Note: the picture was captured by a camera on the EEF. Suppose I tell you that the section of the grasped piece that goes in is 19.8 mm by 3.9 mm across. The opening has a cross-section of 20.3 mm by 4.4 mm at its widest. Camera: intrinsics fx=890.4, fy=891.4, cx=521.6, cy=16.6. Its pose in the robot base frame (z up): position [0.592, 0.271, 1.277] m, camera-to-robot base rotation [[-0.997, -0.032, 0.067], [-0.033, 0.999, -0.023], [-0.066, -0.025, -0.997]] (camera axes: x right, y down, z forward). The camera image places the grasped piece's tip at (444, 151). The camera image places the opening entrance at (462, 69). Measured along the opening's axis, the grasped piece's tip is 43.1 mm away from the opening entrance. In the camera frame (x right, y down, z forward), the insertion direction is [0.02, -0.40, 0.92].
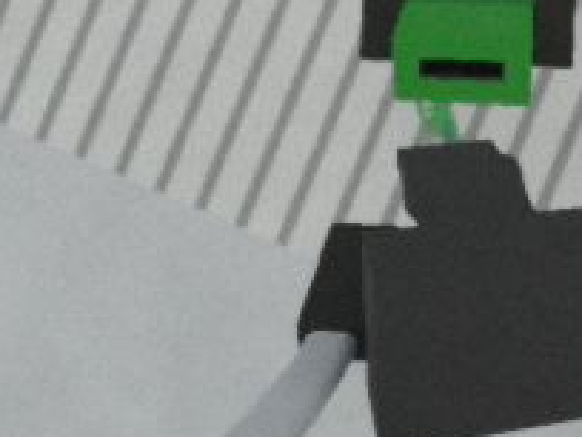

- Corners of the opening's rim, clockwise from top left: (421, 60), (502, 63), (502, 79), (421, 76)
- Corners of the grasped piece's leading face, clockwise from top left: (398, 147), (488, 139), (488, 155), (398, 164)
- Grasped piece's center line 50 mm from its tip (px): (507, 267)
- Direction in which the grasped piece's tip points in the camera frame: [-0.28, -0.21, 0.94]
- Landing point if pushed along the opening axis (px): (462, 59)
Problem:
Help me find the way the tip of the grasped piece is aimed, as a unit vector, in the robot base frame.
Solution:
[0.34, -0.22, -0.91]
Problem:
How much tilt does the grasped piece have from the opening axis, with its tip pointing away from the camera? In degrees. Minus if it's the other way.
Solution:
14
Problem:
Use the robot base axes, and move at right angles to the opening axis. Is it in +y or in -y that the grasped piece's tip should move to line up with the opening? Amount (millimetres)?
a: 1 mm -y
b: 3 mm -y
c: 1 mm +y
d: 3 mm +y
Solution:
d
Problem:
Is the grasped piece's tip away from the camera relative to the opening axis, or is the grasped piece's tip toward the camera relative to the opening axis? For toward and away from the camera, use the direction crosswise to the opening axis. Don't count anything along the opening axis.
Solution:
Toward
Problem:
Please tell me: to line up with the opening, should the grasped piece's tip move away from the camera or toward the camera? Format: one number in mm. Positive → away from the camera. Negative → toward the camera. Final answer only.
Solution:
3
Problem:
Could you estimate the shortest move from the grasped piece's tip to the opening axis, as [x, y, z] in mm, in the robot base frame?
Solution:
[0.0, 2.7, -1.3]
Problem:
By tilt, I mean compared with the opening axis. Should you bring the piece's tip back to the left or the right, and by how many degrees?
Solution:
The right, 15°
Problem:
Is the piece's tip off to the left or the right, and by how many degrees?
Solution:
The left, 15°
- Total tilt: 20 degrees
